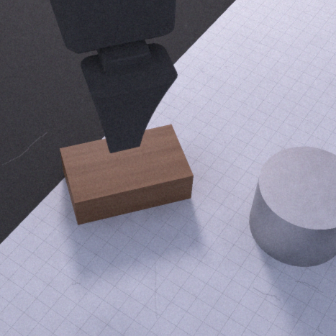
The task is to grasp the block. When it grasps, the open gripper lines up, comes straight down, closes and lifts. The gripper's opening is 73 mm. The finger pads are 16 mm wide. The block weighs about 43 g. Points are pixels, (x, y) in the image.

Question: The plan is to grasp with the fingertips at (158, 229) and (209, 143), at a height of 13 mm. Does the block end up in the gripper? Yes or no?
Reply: No
